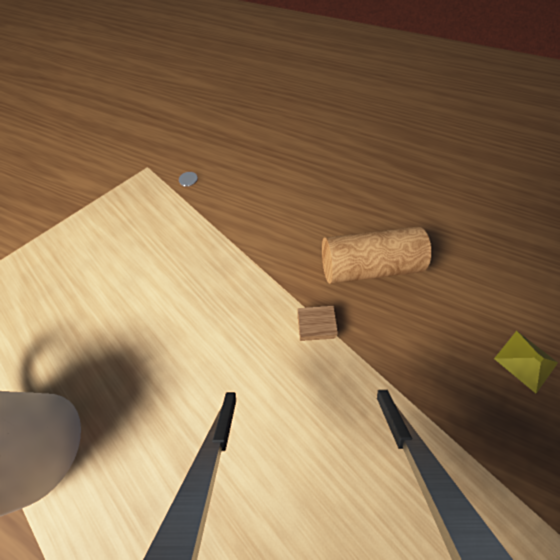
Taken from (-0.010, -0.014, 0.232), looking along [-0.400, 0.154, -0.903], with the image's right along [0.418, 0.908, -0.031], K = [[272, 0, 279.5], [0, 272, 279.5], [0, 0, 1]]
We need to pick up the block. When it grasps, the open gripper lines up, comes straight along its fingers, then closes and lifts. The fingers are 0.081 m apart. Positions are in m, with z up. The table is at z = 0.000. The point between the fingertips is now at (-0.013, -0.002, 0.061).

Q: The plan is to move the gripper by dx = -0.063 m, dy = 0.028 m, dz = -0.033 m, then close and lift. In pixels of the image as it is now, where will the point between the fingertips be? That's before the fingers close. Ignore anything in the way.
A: (299, 302)

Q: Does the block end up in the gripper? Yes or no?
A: No
